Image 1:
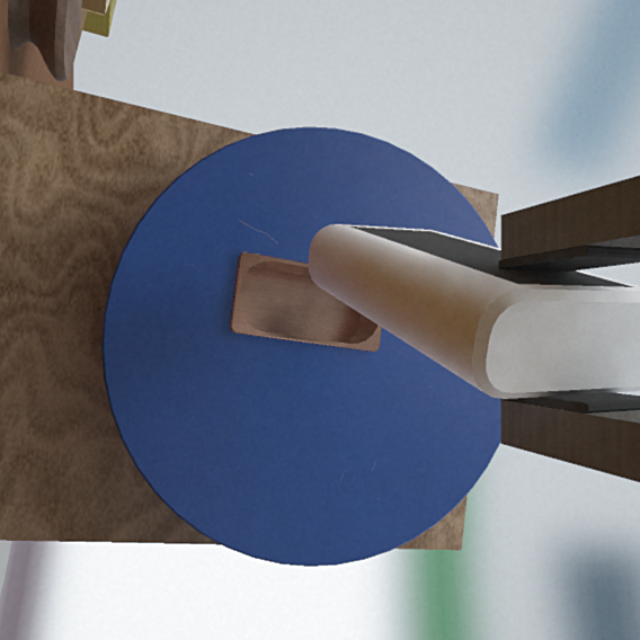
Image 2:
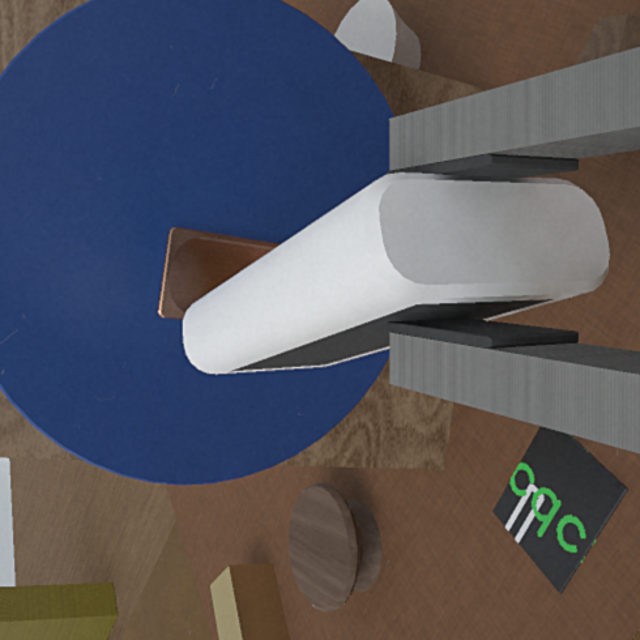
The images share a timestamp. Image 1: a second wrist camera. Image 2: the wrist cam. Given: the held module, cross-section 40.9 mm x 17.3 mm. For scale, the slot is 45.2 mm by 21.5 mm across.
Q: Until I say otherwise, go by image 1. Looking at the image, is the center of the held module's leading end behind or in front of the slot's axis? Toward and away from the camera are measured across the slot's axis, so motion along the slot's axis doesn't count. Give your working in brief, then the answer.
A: Image 1: tip at [379, 258], slot at [312, 303]
Image 2: tip at [264, 333], slot at [246, 282]
Let g be the gap along the axis, d the offset away from image 1's camera, and s the offset downward in image 1
s ≈ -6.6 mm
In image 1 it looks 20.3 mm out along the axis: 0.3 g + 0.95 d + 0.05 s = 20.3
In image 2 it looks 6.1 mm out along the axis: 0.43 g - 0.81 d - 0.4 s = 6.1
Solving: g = 30.7 mm, d = 12.0 mm
Answer: Behind
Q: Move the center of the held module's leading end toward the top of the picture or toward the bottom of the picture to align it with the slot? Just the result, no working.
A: Down
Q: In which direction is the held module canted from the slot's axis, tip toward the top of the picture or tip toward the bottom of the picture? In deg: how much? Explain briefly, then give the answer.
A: Tip at [379, 258]
50 mm back along its center line: [481, 301]
If it were straight, that would be at [478, 224]
The difference has a component of 74.9 px toward the bottom of the picture
At about 5.07 px/mm, that's 74.9 / 5.07 = 14.8 mm
Its rear end leans asin(14.8 / 50) = 17° that way, so its tip points toward the top of the picture
Answer: 17 degrees up
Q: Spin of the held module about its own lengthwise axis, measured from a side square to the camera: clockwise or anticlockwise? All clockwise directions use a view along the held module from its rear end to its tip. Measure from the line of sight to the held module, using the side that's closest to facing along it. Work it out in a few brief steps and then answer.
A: Across its tip, its midline runs from [376, 285] to [382, 232]
Square to the camera, that would run from [369, 283] to [390, 233]
So it's rolled about 18° anticlockwise
Answer: Anticlockwise
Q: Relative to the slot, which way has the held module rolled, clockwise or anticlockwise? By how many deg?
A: 8 degrees anticlockwise
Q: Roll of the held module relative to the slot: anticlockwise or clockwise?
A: Anticlockwise
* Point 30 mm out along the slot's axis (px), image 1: [345, 295]
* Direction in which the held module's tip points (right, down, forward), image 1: [-0.37, -0.28, 0.89]
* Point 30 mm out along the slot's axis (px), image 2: [299, 290]
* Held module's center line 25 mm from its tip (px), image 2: [313, 312]
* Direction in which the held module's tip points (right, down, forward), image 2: [-0.34, 0.26, 0.90]
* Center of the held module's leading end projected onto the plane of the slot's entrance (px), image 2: [213, 319]
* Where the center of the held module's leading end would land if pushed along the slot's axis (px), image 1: [341, 272]
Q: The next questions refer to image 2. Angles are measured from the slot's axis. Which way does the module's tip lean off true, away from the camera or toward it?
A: Away
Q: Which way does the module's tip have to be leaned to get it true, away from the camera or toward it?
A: Toward
